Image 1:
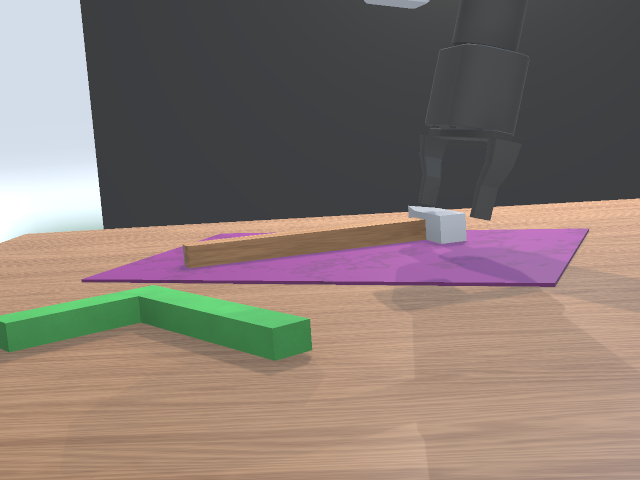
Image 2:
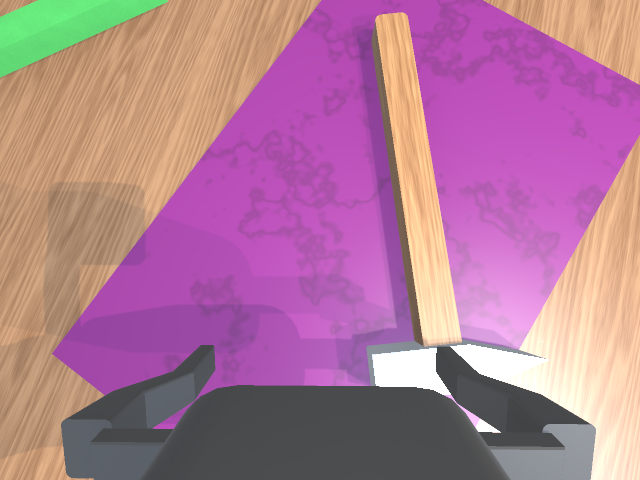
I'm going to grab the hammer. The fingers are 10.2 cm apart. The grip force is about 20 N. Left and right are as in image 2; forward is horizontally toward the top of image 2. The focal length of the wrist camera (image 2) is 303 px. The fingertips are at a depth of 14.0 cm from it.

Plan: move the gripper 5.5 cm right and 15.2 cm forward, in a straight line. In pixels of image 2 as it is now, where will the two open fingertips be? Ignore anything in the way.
[331, 60] and [523, 59]

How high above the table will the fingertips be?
2.7 cm

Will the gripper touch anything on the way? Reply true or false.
false
